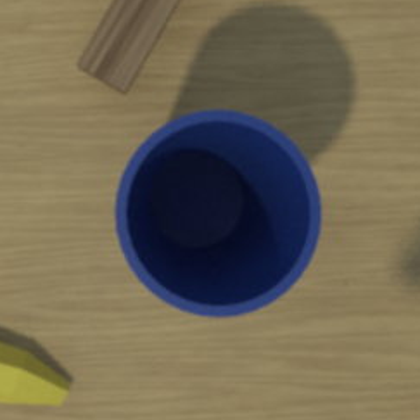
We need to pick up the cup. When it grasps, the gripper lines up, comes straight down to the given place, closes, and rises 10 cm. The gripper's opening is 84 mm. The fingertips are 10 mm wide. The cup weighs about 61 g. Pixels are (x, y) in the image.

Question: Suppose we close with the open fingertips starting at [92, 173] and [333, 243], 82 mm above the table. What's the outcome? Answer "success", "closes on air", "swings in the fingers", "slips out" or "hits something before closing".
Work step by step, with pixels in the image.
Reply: Way in: clear.
The fingers overlap it by 28 mm from their tips.
Width at the pads: 62 mm
Once gripped, the pads press on it about 5° from head-on.
Weight: about 61 g
Center of mass: [205, 205], 1 mm horizontally from the middle of where it's gripped
The pads can hold that.
Answer: success
